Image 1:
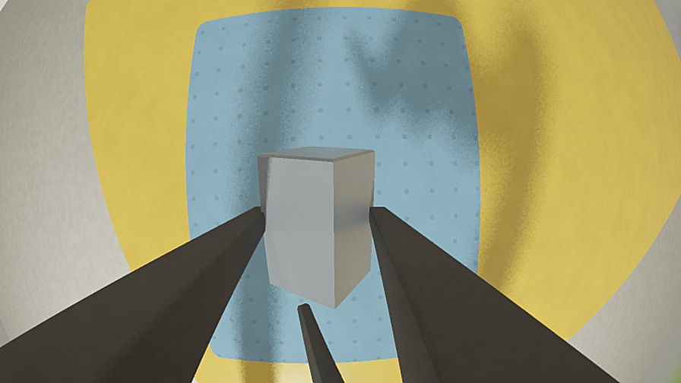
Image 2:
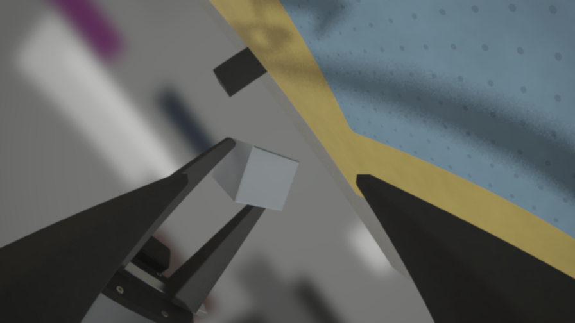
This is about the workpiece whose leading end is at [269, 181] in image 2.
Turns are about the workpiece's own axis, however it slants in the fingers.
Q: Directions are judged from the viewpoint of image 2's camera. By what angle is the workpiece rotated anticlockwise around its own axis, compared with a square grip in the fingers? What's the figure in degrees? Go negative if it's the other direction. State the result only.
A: 30
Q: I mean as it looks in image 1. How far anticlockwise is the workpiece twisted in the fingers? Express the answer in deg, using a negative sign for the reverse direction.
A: -30
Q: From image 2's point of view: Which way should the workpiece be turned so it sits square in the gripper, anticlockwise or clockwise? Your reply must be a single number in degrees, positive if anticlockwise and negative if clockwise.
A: -30
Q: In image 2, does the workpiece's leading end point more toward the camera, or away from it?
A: toward
